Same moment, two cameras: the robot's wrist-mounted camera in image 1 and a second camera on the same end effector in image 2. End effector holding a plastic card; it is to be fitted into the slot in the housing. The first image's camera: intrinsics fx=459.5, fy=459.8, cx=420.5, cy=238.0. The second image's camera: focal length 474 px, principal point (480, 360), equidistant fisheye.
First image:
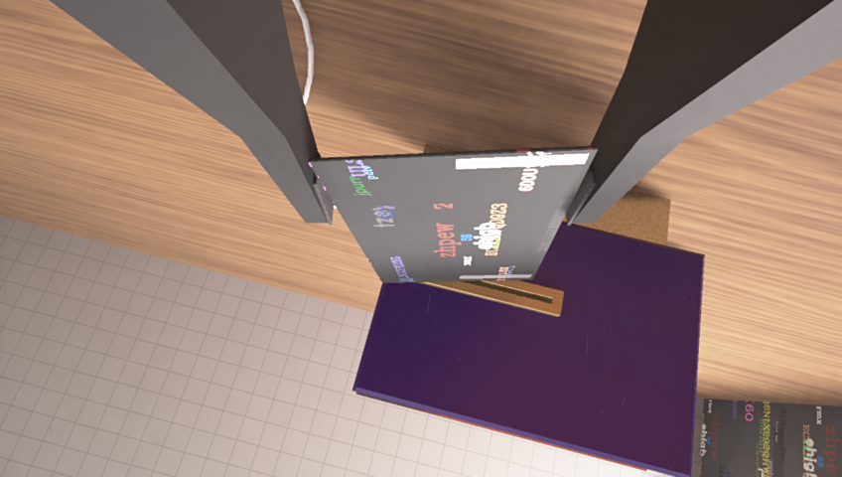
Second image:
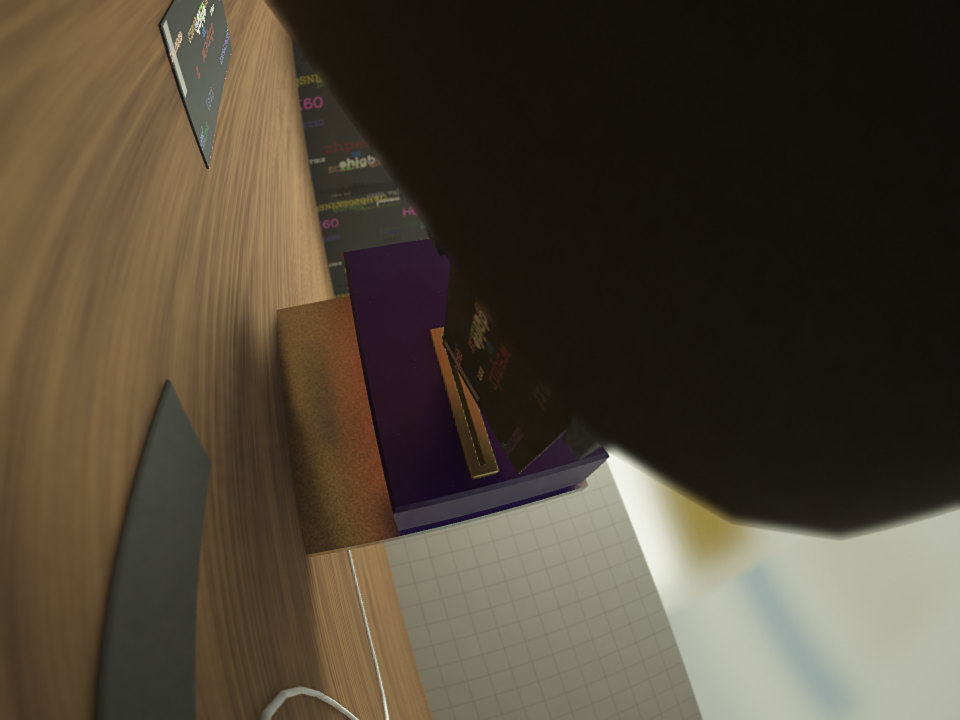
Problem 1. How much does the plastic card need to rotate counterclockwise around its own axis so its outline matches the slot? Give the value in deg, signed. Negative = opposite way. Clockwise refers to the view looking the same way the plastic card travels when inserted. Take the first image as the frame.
-14.0
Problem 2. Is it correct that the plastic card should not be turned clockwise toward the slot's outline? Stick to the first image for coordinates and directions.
No
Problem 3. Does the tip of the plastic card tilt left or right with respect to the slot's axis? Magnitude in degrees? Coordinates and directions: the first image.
Right, 5.7°
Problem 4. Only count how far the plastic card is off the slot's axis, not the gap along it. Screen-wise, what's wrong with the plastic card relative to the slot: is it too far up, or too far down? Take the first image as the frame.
It's too far down on the screen.
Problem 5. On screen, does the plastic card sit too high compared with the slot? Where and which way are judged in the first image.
No
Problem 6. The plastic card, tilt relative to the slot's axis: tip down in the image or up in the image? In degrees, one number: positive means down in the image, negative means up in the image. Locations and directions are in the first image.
3.4
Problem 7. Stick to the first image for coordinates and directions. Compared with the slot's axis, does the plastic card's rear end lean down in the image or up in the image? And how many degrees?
Up, 3.4°
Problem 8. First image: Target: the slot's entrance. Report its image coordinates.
(480, 283)
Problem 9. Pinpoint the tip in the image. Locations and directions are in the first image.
(456, 280)
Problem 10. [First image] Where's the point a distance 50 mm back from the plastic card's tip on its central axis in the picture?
(453, 227)
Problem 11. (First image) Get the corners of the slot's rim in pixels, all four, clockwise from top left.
(411, 263), (551, 298), (550, 303), (410, 268)
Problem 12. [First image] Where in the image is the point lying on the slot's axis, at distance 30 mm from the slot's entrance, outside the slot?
(493, 263)
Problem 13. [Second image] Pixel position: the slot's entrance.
(462, 395)
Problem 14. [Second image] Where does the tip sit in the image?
(479, 406)
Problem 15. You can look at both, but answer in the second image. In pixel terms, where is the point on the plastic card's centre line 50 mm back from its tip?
(501, 346)
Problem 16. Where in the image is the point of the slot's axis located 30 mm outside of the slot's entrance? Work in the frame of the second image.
(469, 354)
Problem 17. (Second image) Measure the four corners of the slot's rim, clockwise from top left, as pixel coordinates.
(441, 335), (446, 335), (485, 462), (479, 463)
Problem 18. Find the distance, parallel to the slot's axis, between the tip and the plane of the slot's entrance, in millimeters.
8.5 mm
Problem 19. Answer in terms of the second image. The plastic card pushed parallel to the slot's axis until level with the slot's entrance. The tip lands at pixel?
(477, 416)
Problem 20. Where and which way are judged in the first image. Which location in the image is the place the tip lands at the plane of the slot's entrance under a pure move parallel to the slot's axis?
(454, 285)
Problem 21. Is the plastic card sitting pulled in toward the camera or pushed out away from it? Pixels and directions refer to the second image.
Pulled in toward the camera, 7.0 mm.
